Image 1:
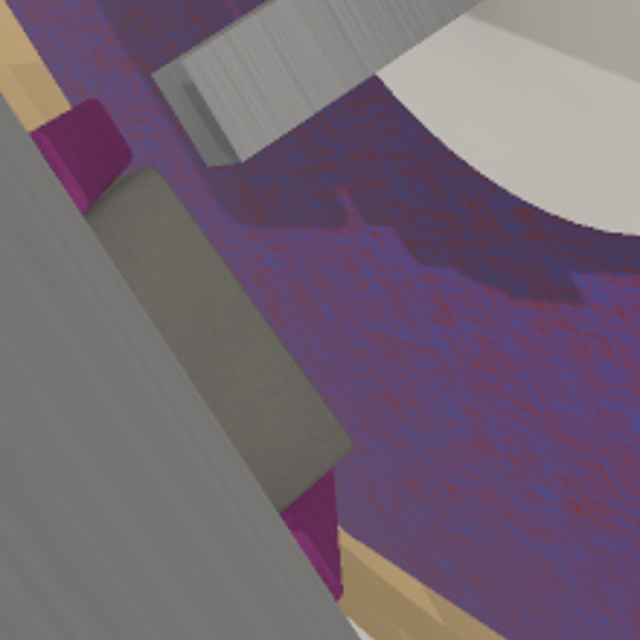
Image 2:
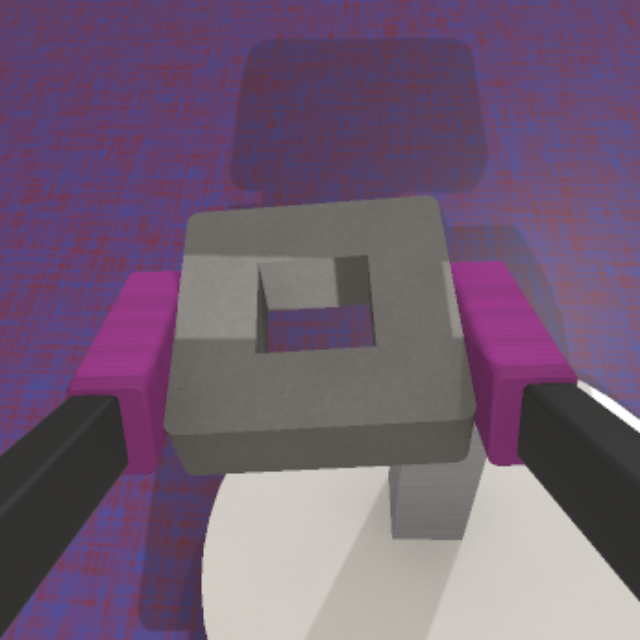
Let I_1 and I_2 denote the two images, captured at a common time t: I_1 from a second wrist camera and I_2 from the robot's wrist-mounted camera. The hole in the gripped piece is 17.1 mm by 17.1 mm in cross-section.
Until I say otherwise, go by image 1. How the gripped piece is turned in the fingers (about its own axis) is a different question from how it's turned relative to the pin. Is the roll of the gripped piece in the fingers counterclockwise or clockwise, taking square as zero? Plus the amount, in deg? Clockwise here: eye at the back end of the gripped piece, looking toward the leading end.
counterclockwise, 0.1 deg

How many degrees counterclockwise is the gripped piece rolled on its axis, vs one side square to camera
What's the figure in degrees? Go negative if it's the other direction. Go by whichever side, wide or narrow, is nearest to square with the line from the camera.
-12.0

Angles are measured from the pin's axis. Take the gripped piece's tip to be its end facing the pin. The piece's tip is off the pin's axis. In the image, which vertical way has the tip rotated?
Up

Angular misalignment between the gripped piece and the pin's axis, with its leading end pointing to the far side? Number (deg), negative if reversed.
2.4

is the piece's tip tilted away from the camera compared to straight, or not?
yes

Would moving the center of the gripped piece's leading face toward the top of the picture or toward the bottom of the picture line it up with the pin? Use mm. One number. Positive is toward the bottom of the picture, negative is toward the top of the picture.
-21

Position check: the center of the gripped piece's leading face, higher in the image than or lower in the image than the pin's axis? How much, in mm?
lower, 21 mm

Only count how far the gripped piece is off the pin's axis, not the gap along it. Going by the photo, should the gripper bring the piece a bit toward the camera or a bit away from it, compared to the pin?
A bit toward the camera, 3 mm.

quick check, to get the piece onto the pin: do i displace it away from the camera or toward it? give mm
toward the camera, 3 mm

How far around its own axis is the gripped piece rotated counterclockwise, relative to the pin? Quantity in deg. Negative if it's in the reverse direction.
2.2

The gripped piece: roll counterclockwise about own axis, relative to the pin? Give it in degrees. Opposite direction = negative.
2.2
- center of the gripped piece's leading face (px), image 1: (204,307)
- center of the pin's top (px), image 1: (195,116)
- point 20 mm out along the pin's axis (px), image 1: (67,200)
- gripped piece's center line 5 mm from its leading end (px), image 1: (175,331)
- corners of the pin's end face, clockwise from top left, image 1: (151,74), (181,61), (242,162), (207,166)
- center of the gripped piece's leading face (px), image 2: (320,349)
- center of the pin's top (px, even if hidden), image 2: (445,392)
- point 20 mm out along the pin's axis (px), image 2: (459,318)
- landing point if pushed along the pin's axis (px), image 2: (321,393)
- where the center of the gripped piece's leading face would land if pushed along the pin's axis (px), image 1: (280,254)
